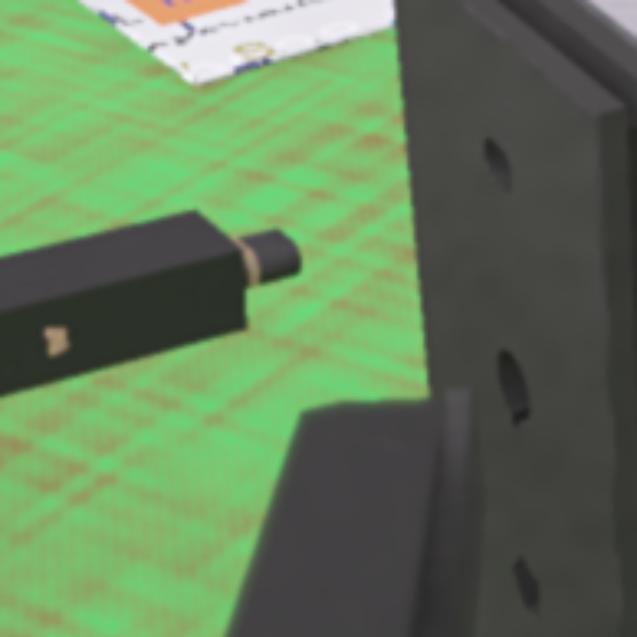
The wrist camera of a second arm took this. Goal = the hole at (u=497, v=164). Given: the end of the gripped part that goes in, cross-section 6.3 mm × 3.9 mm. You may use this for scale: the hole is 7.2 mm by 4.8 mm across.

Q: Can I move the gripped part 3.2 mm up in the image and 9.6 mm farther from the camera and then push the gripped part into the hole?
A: No. Tilt the gripped part's rear end 9° farther from the camera, pivoting on its tip. Then make that move, and slide it straight in.
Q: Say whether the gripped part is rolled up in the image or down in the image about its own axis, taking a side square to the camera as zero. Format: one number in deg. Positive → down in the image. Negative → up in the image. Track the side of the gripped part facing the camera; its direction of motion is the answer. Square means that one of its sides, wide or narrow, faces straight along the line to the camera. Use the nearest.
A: +30
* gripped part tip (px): (287, 251)
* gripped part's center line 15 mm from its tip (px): (145, 288)
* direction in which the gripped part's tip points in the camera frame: [0.78, -0.24, 0.58]
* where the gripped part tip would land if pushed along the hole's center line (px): (536, 186)
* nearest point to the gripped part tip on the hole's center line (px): (255, 227)
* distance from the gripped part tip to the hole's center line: 10.1 mm
